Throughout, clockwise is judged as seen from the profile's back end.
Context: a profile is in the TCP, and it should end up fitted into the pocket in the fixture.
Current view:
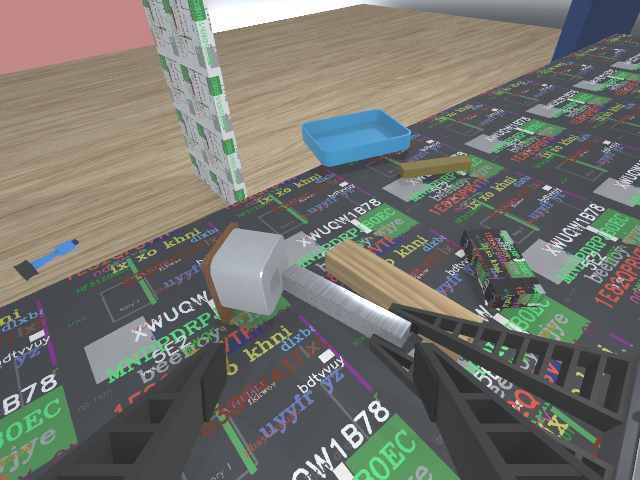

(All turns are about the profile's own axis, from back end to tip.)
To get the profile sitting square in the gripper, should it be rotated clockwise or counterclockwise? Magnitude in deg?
17° counterclockwise
